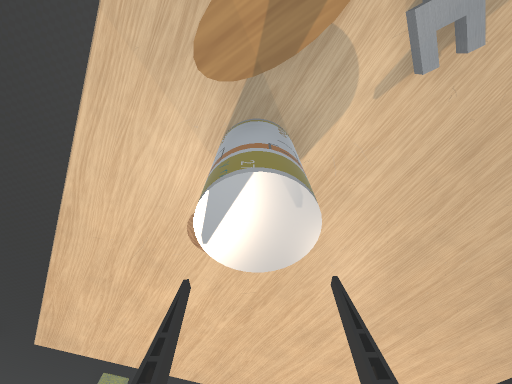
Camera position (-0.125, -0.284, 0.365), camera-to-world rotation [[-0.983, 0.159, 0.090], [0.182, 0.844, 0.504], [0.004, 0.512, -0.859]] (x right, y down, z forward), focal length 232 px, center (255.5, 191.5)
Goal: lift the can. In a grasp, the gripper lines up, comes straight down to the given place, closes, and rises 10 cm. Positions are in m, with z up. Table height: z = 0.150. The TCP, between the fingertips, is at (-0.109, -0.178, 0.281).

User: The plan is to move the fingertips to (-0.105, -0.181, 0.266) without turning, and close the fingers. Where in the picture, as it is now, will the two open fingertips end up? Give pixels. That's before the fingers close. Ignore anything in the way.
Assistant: (189, 259) and (318, 257)

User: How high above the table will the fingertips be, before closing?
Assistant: 0.116 m

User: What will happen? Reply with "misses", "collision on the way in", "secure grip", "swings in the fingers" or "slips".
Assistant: misses

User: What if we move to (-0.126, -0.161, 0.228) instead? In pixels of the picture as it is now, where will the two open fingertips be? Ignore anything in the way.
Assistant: (235, 236) and (335, 234)

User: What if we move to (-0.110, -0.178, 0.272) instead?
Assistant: (195, 270) and (329, 267)

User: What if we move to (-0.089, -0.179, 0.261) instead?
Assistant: (167, 258) and (290, 255)

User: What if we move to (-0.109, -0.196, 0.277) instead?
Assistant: (182, 253) and (330, 250)

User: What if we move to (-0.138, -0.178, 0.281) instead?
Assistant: (242, 276) and (387, 273)

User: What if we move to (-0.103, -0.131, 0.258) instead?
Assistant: (210, 299) and (315, 297)

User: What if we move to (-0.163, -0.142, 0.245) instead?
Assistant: (288, 263) and (393, 261)
